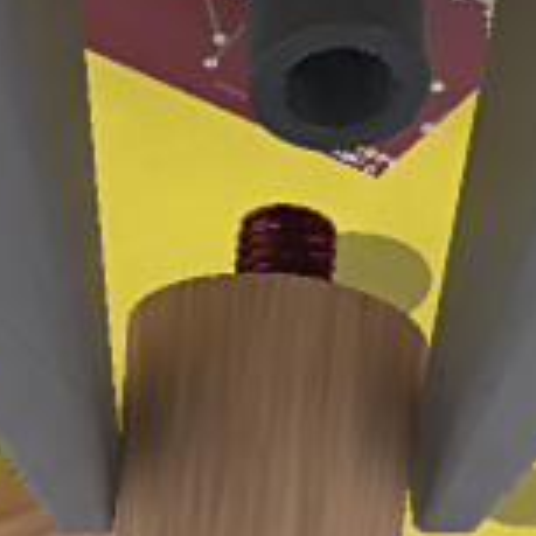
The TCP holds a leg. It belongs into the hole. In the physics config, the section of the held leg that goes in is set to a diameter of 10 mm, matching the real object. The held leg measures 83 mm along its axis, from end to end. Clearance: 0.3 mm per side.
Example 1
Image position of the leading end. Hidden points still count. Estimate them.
[288, 227]
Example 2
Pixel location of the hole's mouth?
[338, 93]
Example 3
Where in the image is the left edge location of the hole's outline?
[281, 97]
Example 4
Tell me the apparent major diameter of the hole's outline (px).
115
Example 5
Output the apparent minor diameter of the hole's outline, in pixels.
79
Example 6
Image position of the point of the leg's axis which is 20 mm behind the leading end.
[269, 417]
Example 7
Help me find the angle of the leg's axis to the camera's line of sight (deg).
61
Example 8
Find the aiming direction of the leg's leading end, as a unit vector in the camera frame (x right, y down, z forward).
[0.11, -0.94, 0.33]
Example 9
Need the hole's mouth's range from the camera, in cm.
14.0 cm
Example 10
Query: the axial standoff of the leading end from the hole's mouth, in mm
6
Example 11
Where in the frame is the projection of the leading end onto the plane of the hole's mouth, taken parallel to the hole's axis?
[286, 176]
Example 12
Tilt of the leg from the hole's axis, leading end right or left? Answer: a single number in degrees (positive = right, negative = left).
7
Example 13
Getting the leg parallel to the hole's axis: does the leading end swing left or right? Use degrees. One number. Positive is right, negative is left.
-7
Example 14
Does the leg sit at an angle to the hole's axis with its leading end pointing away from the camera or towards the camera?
Towards
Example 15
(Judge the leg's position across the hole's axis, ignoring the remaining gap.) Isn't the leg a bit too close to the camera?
No
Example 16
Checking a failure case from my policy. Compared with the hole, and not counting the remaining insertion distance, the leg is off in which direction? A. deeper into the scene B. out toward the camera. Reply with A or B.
A
